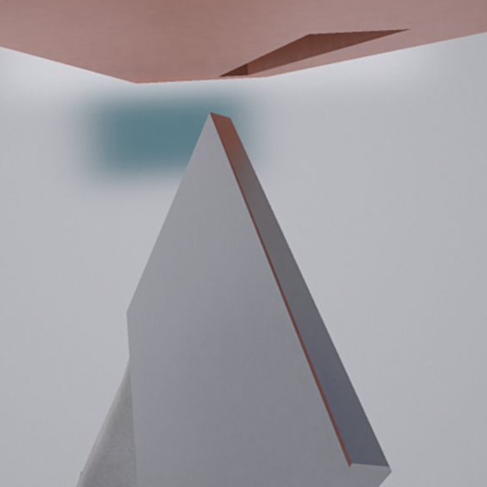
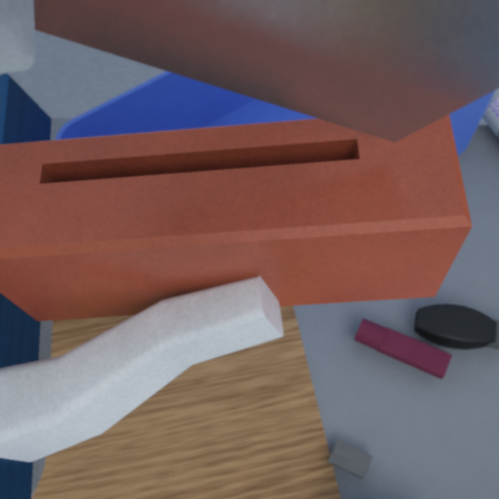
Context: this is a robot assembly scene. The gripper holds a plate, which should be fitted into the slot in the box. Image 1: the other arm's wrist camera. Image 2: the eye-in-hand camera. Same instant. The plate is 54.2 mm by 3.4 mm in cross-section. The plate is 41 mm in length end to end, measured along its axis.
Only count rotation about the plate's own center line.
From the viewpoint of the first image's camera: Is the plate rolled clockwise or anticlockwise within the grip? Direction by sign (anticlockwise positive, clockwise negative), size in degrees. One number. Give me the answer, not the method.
15
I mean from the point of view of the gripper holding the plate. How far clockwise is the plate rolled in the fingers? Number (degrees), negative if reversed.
15
